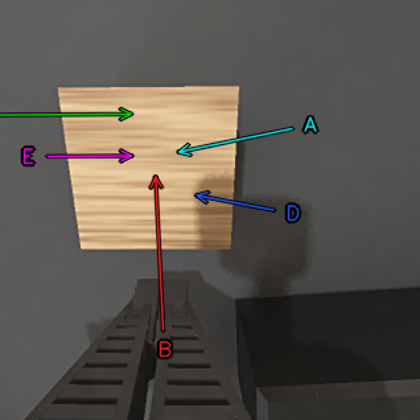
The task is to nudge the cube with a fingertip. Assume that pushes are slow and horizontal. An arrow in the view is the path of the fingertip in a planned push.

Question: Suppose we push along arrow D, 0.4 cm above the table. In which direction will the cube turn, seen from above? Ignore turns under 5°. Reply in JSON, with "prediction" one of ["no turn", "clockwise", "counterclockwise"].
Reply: {"prediction": "clockwise"}
